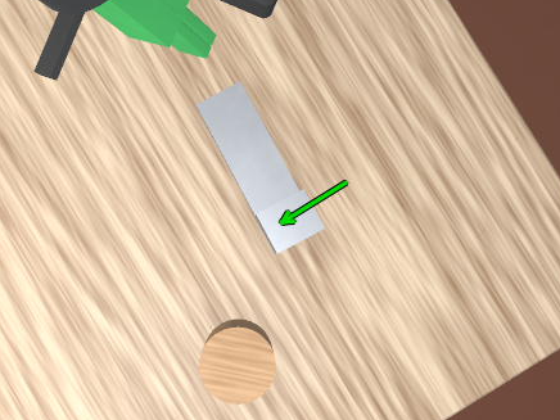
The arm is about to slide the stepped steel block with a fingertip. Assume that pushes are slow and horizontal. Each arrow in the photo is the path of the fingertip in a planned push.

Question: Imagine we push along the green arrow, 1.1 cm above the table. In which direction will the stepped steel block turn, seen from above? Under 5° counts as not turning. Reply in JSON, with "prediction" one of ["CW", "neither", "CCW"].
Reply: {"prediction": "CW"}
